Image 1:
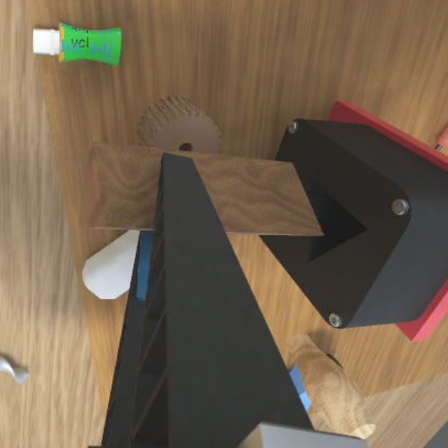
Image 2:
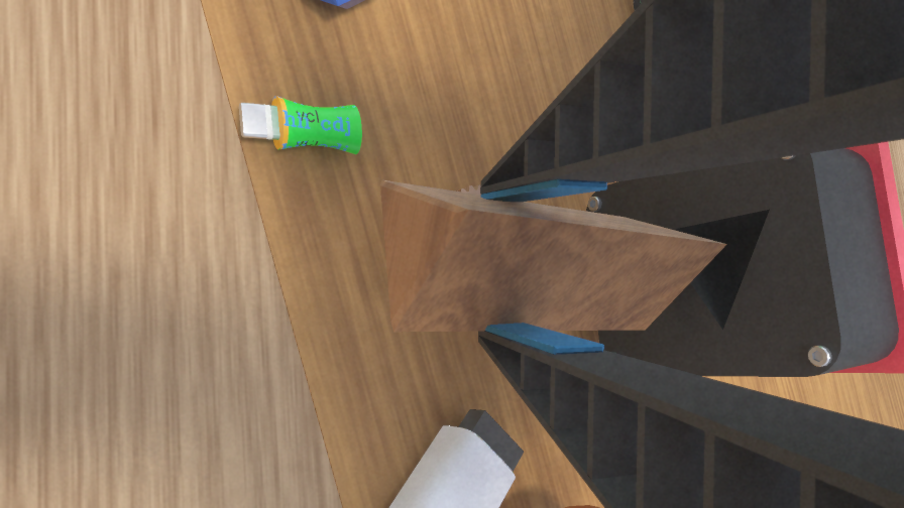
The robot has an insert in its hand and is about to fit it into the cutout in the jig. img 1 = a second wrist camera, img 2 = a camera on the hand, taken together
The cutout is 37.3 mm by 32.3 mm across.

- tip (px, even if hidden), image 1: x=294, y=211
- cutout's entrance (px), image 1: x=326, y=223
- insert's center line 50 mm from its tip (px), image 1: x=191, y=204
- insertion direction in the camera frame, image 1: [0.95, 0.01, 0.31]
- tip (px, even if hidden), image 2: x=665, y=263
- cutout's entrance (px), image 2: x=713, y=257
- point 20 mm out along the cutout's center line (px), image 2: x=672, y=257
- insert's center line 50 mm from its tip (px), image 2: x=544, y=252
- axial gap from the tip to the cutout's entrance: 9 mm
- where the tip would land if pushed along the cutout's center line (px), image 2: x=683, y=263
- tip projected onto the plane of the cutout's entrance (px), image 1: x=312, y=211

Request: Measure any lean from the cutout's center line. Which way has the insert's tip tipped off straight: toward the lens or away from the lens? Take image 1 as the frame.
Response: Away from the lens, by 2.1°.

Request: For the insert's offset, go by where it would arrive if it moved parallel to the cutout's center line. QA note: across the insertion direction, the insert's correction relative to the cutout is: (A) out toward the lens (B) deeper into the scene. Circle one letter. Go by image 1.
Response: A

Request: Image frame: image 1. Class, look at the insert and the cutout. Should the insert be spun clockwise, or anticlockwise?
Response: anticlockwise

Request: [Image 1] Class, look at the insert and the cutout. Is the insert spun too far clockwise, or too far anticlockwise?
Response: clockwise

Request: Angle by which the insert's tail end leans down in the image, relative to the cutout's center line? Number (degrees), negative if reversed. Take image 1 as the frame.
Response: -2.7

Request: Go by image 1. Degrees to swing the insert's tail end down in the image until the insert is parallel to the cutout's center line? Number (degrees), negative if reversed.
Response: 2.7
